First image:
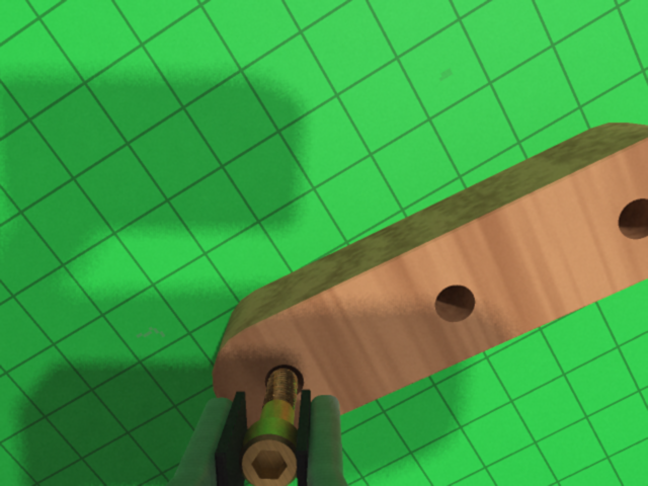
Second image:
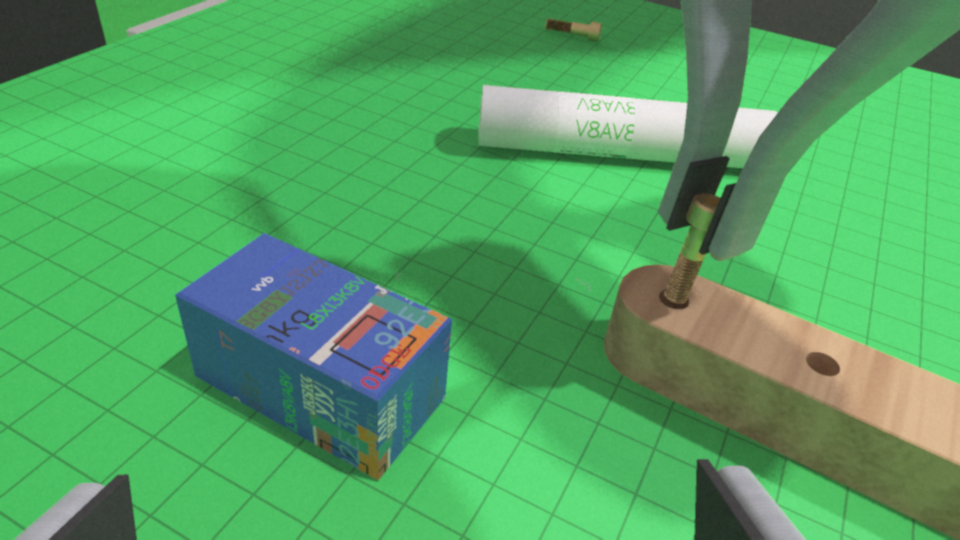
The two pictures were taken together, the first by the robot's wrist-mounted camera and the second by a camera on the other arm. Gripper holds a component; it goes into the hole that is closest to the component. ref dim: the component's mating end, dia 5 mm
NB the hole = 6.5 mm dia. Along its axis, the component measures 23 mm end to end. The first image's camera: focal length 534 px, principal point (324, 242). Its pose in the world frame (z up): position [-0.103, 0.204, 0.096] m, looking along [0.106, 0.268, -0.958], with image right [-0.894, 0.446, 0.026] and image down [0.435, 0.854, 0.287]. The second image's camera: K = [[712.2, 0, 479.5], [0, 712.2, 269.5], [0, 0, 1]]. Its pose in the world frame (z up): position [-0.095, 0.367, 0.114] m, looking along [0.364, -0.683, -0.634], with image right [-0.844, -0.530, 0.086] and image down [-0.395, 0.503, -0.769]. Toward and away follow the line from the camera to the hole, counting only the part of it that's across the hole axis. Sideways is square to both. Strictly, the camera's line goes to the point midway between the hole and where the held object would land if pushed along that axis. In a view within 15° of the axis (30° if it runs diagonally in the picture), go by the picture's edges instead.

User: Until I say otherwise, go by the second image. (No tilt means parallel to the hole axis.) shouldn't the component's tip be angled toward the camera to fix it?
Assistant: no
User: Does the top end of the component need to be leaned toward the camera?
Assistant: Yes
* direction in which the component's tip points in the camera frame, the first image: [0.00, -0.18, 0.98]
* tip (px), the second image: (675, 296)
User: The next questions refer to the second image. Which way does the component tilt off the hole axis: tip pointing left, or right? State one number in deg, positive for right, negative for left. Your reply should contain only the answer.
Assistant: -2
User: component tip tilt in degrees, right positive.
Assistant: -2
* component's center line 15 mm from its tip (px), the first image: (275, 429)
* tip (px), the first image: (283, 381)
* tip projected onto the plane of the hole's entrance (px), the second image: (674, 298)
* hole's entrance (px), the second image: (674, 299)
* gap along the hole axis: 0.4 mm
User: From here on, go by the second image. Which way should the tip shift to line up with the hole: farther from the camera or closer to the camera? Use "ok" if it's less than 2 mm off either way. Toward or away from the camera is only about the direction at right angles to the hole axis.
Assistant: ok
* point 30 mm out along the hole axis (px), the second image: (716, 179)
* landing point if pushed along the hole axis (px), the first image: (283, 380)
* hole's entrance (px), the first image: (284, 381)
